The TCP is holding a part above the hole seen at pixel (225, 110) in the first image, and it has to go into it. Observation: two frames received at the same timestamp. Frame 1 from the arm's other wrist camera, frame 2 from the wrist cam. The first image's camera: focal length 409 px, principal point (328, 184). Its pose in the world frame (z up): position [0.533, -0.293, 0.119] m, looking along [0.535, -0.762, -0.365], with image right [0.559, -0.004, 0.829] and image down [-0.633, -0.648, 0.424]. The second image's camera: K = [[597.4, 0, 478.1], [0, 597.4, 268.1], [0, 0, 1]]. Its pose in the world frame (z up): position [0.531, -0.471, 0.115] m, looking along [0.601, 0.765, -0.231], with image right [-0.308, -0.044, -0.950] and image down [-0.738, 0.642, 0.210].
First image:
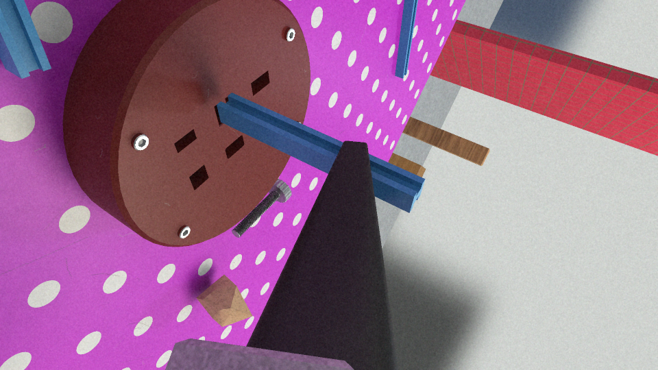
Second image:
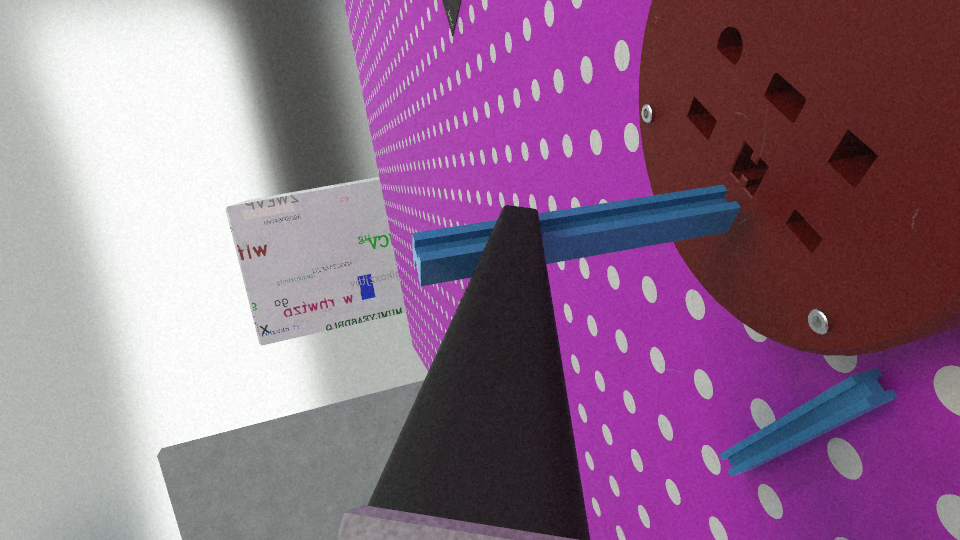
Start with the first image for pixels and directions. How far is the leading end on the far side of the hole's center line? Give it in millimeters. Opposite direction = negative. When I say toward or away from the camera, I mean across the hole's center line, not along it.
-7.6

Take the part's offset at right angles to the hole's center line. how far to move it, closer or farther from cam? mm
farther, 7.6 mm

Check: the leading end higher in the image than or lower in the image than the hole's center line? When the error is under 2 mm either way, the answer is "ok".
ok

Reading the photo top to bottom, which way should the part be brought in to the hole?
Toward the bottom

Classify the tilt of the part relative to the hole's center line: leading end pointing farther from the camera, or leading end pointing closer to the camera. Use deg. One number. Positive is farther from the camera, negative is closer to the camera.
-2
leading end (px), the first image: (226, 107)
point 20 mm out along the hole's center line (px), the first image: (269, 131)
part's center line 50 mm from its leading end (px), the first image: (356, 167)
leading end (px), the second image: (725, 208)
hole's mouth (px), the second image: (747, 169)
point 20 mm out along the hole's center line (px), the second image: (667, 186)
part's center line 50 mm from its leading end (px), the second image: (511, 244)
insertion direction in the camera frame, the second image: [0.95, -0.21, 0.23]
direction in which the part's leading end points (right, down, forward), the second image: [0.96, -0.17, 0.23]
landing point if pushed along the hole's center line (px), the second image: (747, 203)
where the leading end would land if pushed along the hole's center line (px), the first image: (213, 101)
